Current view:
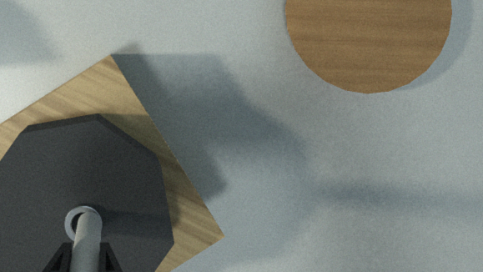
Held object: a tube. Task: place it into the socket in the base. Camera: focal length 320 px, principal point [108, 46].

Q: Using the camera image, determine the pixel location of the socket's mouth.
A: [83, 225]
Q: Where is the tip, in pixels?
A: [89, 223]
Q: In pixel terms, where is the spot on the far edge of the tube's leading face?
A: [88, 235]
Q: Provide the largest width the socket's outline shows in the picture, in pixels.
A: 24 px
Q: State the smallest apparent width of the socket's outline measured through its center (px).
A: 24 px
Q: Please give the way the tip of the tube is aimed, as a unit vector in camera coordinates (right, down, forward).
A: [0.00, 0.00, 1.00]
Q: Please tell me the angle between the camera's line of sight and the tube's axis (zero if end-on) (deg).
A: 29.1 degrees
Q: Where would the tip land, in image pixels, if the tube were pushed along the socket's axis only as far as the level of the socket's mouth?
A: [89, 223]
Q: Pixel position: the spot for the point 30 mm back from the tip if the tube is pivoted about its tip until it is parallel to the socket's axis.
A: [85, 261]
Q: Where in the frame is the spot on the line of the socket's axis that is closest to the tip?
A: [83, 225]
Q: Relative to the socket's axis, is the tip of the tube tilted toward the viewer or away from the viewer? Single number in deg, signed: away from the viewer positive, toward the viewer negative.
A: 0.0
